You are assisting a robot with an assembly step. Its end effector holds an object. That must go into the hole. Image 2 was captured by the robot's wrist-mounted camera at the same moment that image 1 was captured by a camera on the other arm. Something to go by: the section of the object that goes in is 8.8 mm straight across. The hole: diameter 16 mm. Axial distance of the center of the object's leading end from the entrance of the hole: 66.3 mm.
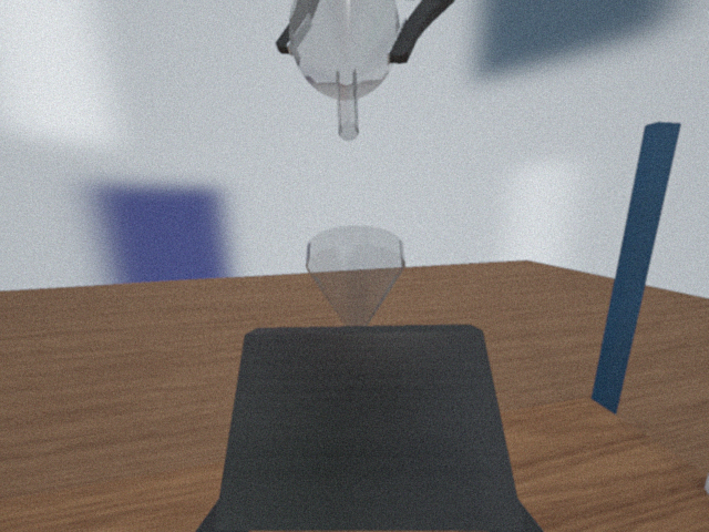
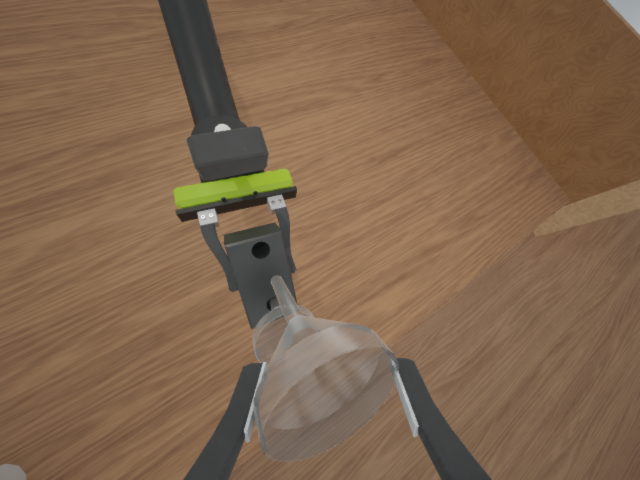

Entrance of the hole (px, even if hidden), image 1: [351, 333]
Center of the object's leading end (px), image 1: [348, 131]
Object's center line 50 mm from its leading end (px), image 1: [345, 61]
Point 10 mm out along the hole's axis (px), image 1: [351, 295]
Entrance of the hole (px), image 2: [261, 250]
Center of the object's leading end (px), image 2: [276, 280]
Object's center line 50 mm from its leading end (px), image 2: [305, 341]
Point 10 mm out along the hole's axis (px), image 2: [262, 254]
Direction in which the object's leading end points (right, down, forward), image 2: [-0.41, -0.39, 0.82]
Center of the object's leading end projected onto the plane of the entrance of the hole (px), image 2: [260, 245]
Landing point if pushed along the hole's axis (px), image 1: [349, 330]

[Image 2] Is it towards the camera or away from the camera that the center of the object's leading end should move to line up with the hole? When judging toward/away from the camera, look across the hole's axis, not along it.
Away

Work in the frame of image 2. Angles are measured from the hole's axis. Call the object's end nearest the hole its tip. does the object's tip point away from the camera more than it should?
no

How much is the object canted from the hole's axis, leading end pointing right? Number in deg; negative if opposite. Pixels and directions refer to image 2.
-1

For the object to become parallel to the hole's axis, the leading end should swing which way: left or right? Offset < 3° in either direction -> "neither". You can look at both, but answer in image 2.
neither

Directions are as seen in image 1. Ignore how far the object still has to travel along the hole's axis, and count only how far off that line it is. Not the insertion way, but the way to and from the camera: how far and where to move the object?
4.9 mm farther from the camera

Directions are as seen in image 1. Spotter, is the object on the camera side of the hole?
Yes
